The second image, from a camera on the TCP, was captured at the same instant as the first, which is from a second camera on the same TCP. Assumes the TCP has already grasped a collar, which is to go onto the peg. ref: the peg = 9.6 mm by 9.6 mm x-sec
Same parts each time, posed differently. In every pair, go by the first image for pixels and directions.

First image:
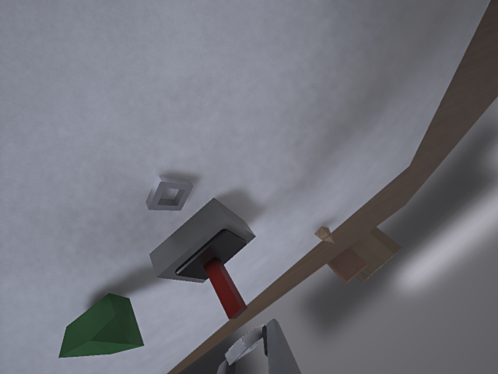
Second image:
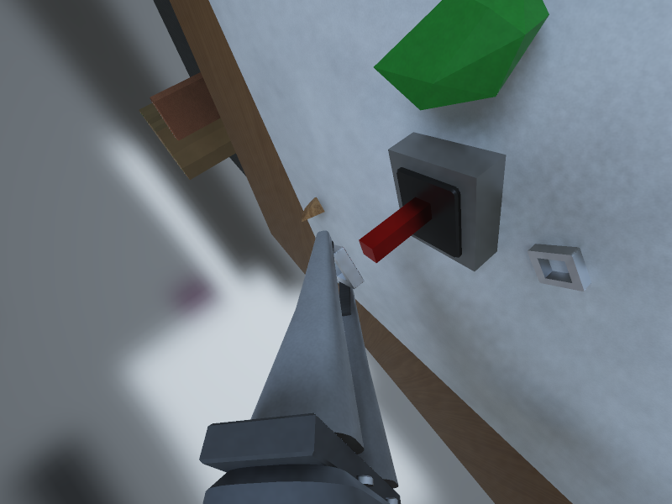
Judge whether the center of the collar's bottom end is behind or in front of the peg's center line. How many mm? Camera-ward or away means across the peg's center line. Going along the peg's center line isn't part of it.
1.6 mm behind
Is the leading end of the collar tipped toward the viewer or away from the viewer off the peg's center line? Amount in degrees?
0.0 deg
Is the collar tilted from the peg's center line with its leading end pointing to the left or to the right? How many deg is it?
0.0 deg
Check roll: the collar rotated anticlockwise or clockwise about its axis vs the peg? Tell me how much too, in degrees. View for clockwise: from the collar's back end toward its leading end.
25.7 deg anticlockwise
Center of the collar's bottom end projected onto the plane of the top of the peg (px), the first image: (233, 317)
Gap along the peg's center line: 11.9 mm

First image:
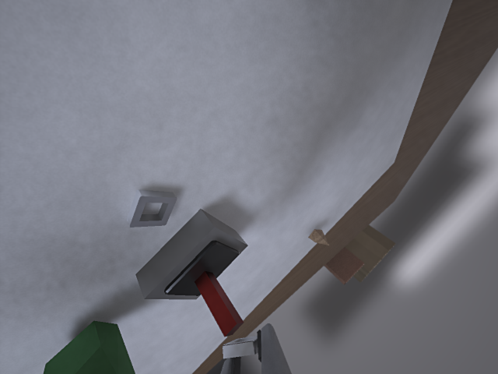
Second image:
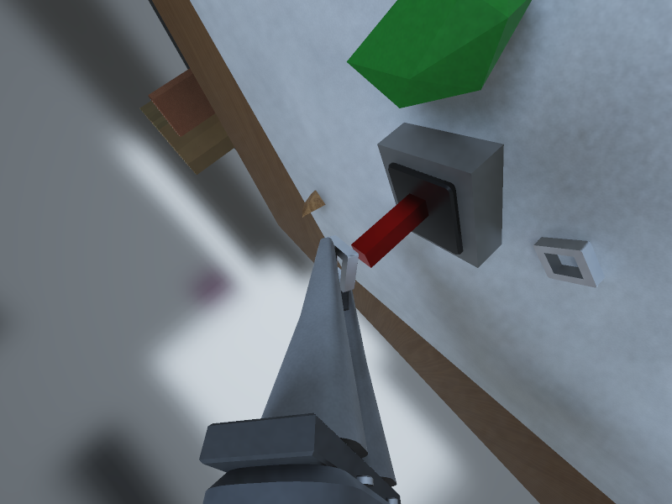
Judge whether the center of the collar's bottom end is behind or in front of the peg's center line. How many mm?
3.7 mm behind
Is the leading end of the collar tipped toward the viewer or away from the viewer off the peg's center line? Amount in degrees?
15.9 deg toward
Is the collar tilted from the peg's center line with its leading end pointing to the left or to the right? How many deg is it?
27.2 deg right
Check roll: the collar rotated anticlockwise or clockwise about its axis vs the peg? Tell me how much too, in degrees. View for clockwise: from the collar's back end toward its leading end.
0.0 deg
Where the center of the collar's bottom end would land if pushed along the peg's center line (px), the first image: (237, 328)
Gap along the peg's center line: 6.4 mm
